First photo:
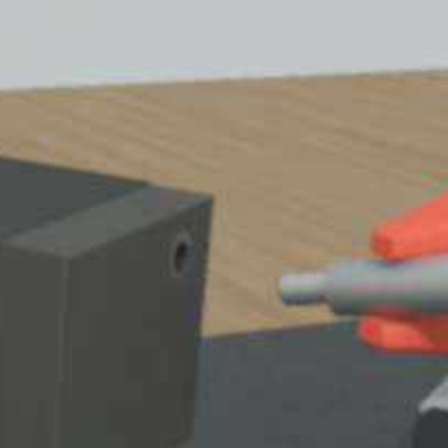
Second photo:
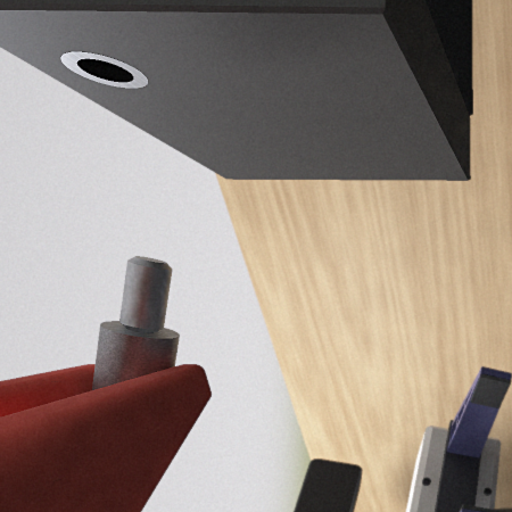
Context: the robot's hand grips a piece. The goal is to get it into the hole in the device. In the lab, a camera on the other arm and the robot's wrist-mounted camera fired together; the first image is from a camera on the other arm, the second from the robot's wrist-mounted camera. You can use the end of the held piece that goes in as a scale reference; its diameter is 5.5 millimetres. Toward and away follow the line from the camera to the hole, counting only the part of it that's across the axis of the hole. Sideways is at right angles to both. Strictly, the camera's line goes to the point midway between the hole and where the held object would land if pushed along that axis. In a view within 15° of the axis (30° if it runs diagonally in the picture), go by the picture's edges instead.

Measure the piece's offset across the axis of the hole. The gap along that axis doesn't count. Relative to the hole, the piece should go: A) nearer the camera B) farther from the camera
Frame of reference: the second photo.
A

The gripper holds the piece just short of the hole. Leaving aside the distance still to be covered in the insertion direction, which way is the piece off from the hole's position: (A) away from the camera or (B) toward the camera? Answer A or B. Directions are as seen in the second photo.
A

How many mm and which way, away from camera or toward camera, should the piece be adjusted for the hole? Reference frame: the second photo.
6.5 mm toward the camera.

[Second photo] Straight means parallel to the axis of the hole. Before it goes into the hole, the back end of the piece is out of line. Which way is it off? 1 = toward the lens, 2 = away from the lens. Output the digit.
2

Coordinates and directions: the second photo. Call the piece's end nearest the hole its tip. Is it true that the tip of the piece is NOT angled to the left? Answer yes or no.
yes

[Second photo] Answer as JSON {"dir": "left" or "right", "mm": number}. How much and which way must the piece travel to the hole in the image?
{"dir": "left", "mm": 4.7}

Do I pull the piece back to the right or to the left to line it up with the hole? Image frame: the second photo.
left
